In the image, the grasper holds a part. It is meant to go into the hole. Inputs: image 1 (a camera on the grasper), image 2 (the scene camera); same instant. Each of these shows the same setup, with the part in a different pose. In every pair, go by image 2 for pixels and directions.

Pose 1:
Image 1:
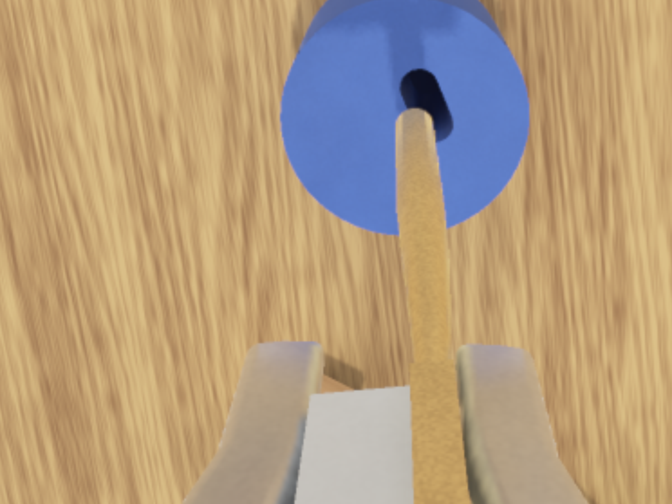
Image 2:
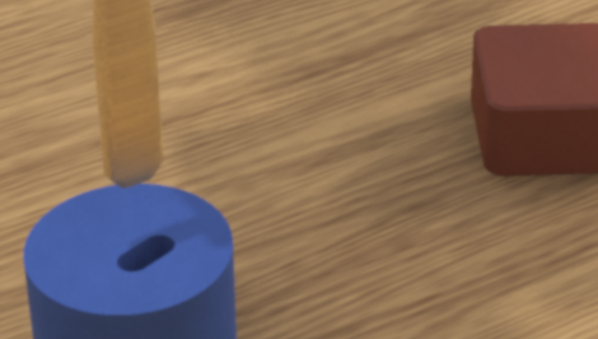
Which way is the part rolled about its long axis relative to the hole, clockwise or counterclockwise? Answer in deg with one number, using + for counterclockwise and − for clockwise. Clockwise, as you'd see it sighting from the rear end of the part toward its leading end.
-16
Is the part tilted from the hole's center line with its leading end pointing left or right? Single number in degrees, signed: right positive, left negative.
0
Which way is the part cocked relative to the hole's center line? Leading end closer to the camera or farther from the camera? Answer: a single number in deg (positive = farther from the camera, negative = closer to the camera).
0
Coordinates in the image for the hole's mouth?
(146, 253)

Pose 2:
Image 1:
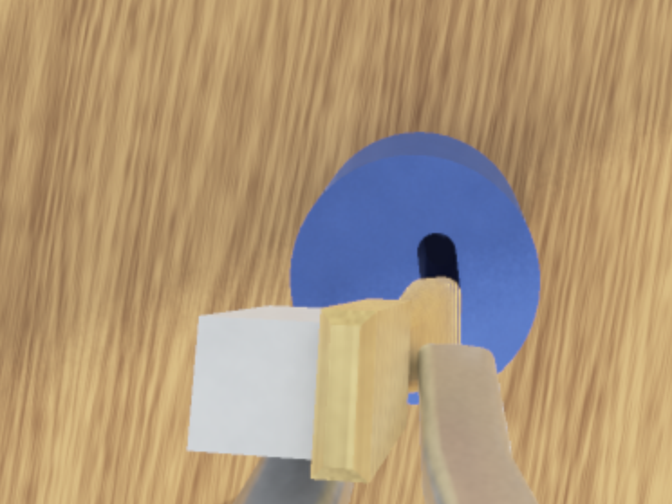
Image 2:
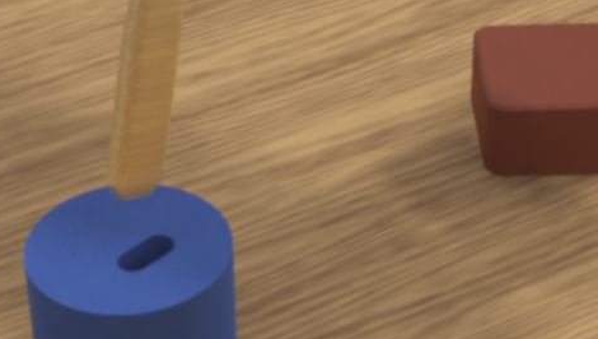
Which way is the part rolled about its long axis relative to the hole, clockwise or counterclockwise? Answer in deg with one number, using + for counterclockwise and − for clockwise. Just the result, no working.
-8
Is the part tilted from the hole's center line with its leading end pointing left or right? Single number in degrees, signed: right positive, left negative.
-10
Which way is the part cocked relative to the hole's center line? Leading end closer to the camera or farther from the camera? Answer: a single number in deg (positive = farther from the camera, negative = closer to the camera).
-11
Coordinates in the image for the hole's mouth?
(146, 253)

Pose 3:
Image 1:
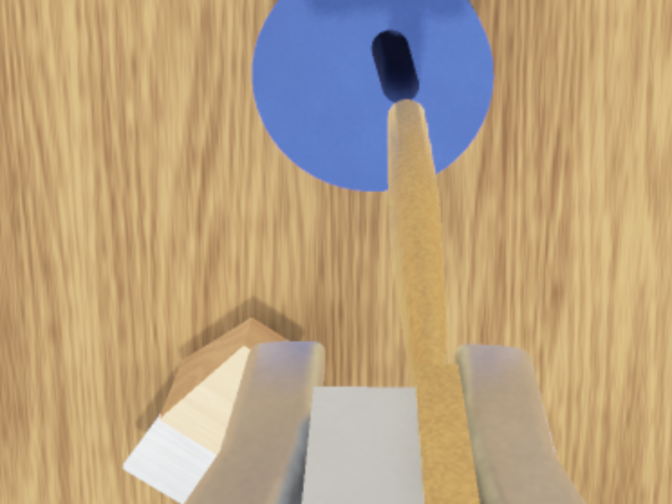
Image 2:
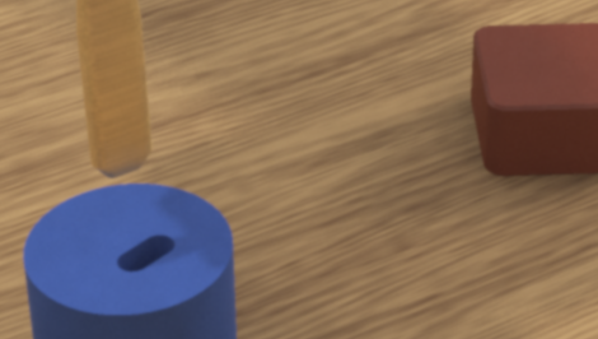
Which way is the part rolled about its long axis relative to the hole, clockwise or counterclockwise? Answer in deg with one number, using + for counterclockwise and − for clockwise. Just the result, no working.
-16
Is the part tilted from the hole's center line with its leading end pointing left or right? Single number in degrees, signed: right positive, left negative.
1
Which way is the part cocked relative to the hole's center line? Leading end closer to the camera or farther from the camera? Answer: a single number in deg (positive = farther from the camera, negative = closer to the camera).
1
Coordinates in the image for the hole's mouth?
(146, 253)

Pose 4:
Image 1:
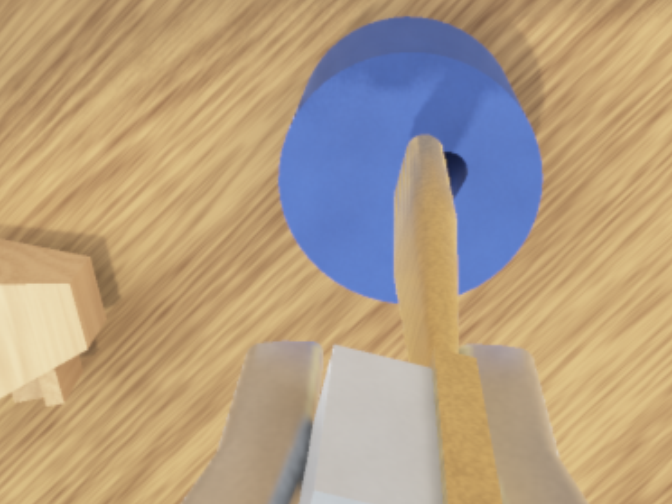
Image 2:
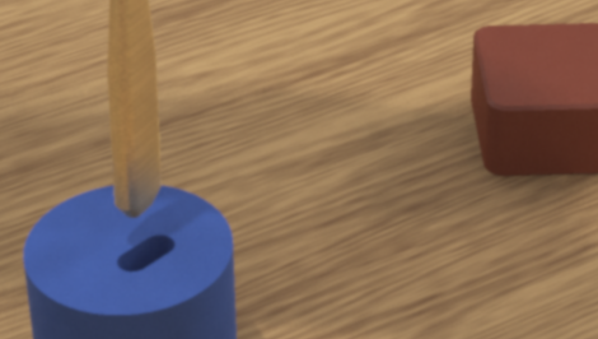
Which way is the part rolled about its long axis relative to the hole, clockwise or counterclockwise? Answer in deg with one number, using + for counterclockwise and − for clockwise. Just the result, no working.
14
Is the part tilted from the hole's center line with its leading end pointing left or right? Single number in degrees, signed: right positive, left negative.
-1
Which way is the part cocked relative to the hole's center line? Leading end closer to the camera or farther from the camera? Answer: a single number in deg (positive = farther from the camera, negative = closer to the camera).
-2
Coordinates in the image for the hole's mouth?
(146, 253)

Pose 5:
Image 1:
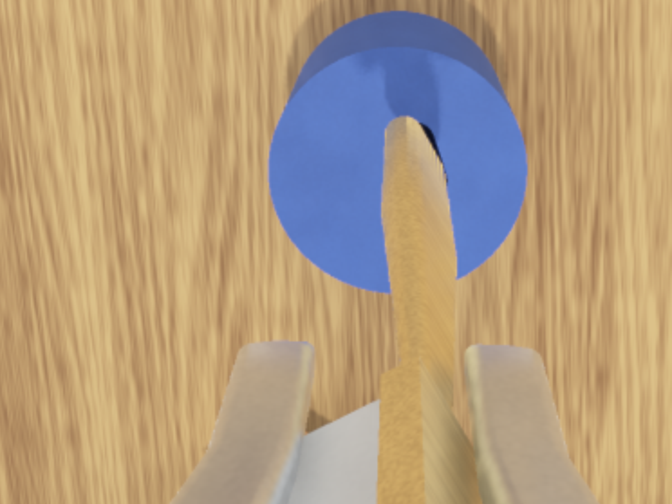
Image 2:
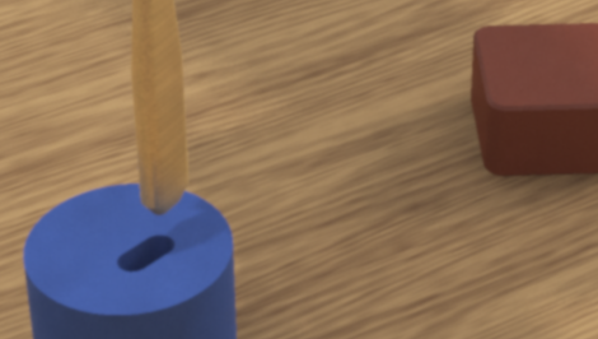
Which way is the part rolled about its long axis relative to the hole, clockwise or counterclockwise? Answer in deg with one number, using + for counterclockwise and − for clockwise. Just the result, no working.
11
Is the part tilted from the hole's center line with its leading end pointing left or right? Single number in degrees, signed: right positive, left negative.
0
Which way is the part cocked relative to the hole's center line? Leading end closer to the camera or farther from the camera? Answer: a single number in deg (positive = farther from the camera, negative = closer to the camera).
0
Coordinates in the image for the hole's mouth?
(146, 253)

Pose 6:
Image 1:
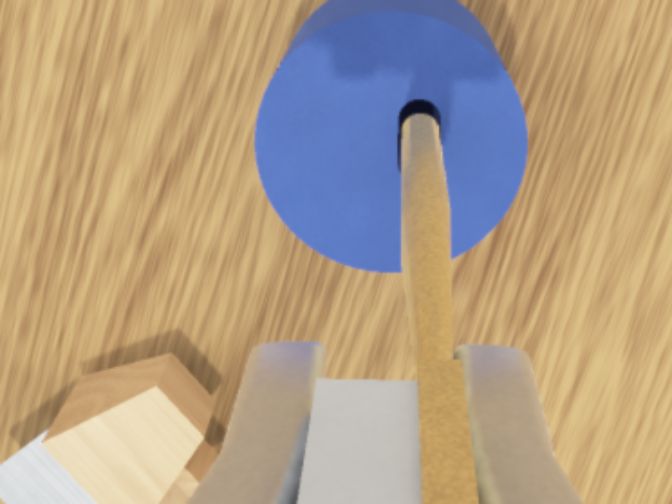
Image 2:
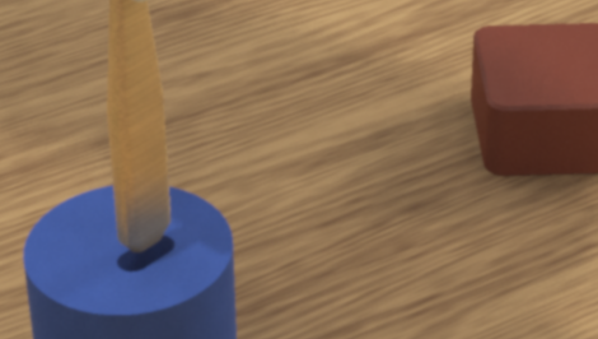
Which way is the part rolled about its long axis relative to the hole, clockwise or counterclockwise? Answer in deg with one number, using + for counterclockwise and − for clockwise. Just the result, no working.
0
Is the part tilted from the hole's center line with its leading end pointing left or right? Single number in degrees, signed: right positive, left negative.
0
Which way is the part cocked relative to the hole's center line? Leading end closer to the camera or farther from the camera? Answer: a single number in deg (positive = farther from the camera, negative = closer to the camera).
0
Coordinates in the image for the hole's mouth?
(146, 253)
